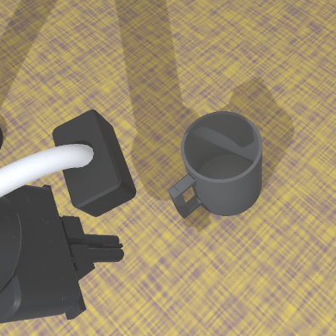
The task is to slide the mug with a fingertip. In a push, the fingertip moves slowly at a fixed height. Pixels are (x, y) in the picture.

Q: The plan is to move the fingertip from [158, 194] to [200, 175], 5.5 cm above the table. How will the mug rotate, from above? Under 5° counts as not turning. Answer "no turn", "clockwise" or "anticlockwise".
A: no turn

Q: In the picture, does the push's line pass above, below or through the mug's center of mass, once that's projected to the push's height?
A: Through it

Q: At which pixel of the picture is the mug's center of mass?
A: [221, 172]

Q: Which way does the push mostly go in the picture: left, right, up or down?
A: right
